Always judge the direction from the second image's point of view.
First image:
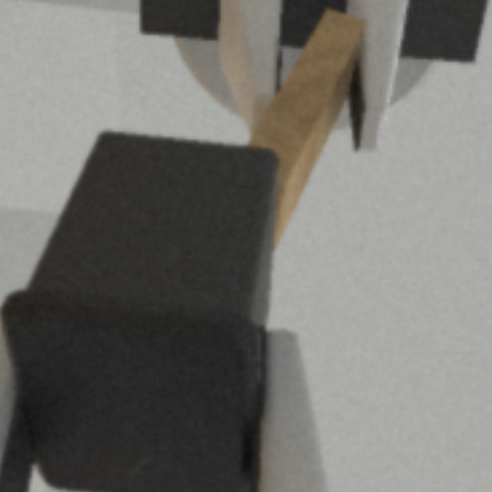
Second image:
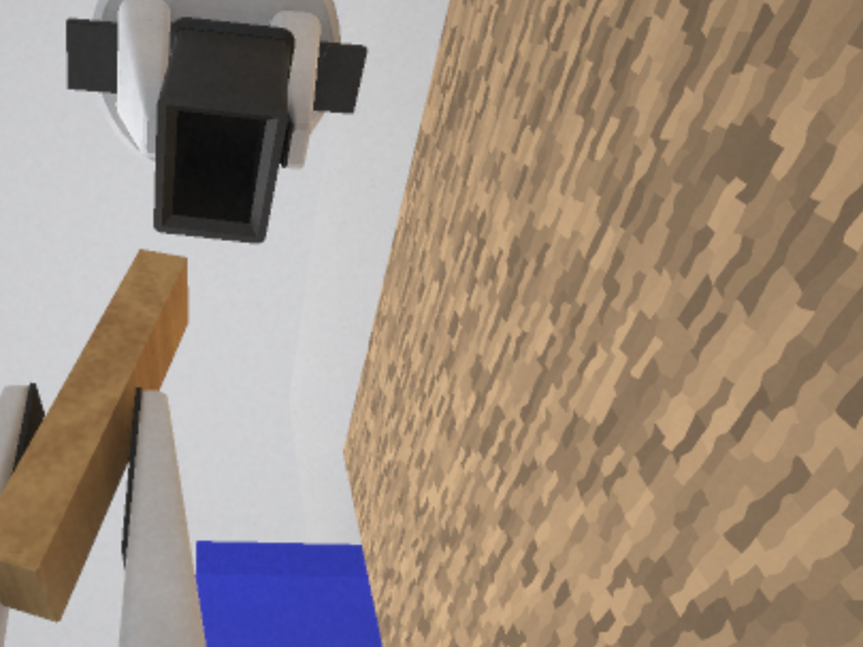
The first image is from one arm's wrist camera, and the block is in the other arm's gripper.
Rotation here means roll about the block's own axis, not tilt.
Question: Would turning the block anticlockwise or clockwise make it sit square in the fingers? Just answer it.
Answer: Clockwise

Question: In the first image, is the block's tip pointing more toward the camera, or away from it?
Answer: Toward
